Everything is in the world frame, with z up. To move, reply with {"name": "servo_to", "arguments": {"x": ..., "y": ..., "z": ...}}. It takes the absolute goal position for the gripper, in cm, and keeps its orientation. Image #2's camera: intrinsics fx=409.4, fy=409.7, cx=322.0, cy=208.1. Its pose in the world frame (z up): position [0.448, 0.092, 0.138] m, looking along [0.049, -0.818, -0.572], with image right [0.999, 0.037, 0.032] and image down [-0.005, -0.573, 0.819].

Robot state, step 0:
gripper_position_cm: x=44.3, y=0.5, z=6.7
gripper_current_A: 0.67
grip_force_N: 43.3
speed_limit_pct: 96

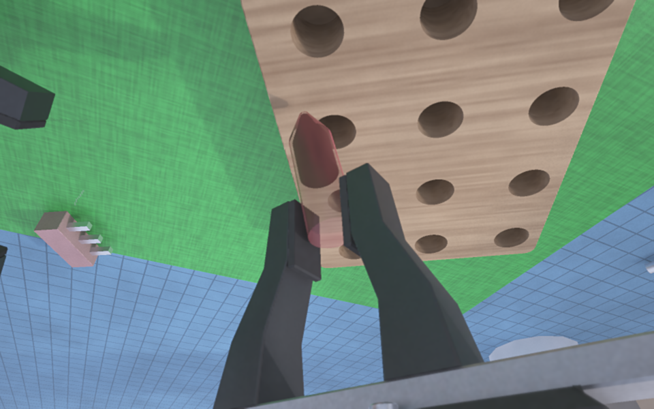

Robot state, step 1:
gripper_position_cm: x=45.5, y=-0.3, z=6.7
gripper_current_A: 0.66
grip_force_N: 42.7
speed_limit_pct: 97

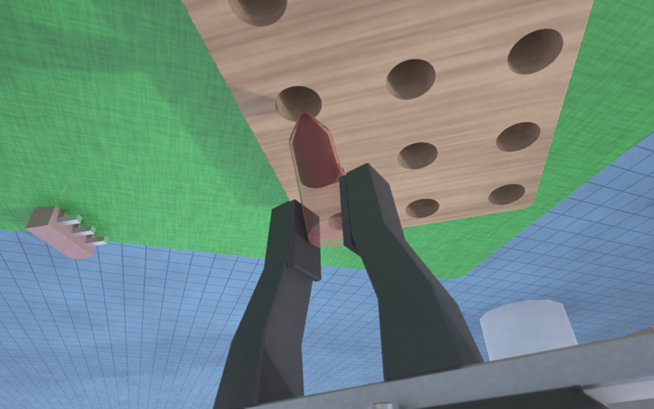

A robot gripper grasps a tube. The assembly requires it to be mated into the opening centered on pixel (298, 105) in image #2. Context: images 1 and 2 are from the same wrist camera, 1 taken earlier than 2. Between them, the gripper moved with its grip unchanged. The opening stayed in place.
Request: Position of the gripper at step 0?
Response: x=44.3, y=0.5, z=6.7
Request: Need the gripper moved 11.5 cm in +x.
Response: {"name": "servo_to", "arguments": {"x": 57.0, "y": -0.3, "z": 6.7}}
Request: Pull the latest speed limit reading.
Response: 97%
